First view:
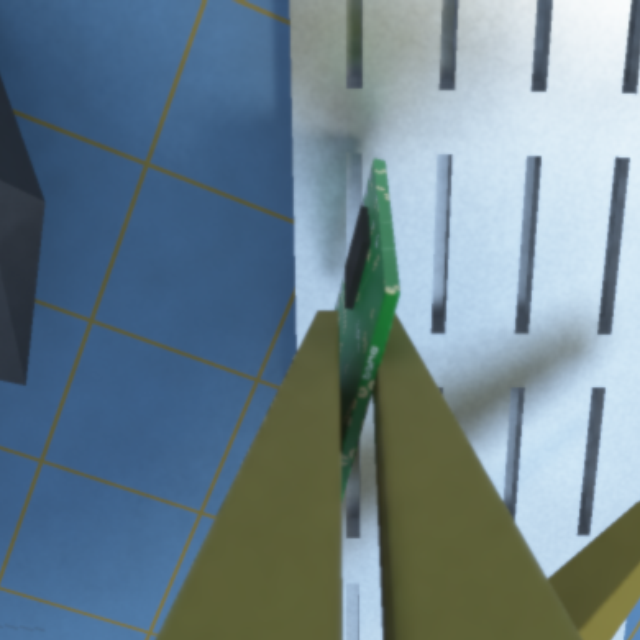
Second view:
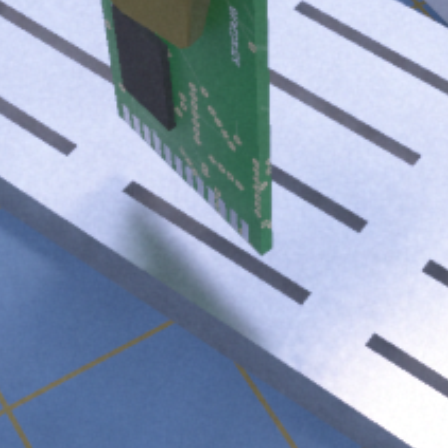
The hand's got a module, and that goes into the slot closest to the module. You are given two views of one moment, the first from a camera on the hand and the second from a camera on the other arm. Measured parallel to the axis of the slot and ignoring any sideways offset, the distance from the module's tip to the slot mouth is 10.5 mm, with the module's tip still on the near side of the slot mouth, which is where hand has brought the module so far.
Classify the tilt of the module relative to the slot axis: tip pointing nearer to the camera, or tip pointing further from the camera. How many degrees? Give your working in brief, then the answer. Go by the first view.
Tip at (354, 253)
30 mm back along its center line: (357, 339)
If it were straight, that would be at (358, 351)
The difference has a component of 11.8 px nearer to the camera
At about 7.76 px/mm, that's 11.8 / 7.76 = 1.5 mm
Its back end leans asin(1.5 / 30) = 3° that way, so its tip points further from the camera
=> 3° further

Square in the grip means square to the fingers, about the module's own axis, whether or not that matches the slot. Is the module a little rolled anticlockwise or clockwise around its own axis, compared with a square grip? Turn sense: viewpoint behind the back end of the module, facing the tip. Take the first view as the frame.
Clockwise

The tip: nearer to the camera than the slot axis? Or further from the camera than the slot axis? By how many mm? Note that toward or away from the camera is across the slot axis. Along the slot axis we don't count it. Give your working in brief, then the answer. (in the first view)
The first view: tip at (354, 253), slot at (353, 246)
The second view: tip at (192, 180), slot at (214, 240)
Let g be the gap along the axis, d the offset away from the first view's camera, and s the offset to the right in the first view
s ≈ 0.1 mm
In the first view it looks 1.0 mm out along the axis: 0.37 g + 0.93 d = 1.0
In the second view it looks 7.1 mm out along the axis: 0.52 g - 0.48 d + 0.7 s = 7.1
Solving: g = 10.6 mm, d = -3.1 mm
=> 3.1 mm nearer

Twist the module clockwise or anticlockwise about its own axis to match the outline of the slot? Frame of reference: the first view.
Anticlockwise

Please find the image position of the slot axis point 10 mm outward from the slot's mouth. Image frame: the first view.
(355, 274)

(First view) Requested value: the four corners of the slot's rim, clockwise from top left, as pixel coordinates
(346, 152), (362, 153), (361, 333), (346, 333)

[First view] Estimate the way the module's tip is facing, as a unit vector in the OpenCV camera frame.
[-0.08, -0.47, 0.88]

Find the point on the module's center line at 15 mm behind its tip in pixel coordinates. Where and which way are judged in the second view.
(185, 101)

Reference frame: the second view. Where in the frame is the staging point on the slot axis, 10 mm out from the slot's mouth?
(214, 196)

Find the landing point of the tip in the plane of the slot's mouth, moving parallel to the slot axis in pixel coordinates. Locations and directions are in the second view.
(193, 228)

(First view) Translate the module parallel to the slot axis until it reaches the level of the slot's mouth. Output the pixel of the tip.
(353, 225)

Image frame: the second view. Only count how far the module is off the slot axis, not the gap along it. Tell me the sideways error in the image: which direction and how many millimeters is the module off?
Left, 2.5 mm

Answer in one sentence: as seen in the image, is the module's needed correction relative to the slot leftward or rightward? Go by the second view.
Its needed correction is rightward.

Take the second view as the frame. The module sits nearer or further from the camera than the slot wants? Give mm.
Further, 1.9 mm.

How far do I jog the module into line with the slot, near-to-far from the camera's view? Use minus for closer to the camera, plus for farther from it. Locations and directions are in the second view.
-1.9 mm
